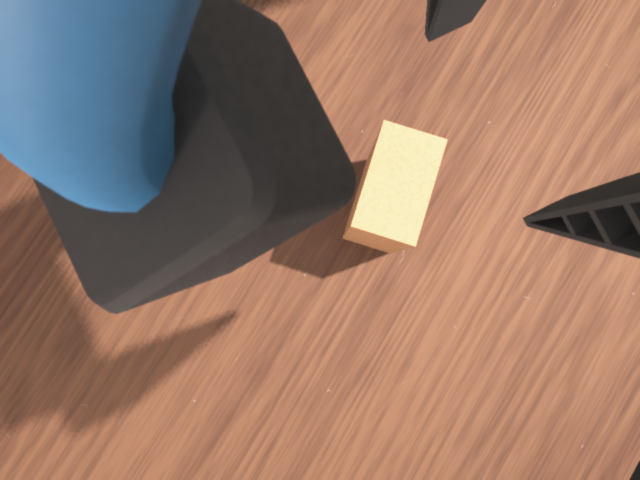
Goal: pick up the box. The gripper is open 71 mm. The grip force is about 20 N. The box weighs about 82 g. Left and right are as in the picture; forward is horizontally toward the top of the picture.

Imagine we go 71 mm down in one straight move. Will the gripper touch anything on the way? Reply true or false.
false
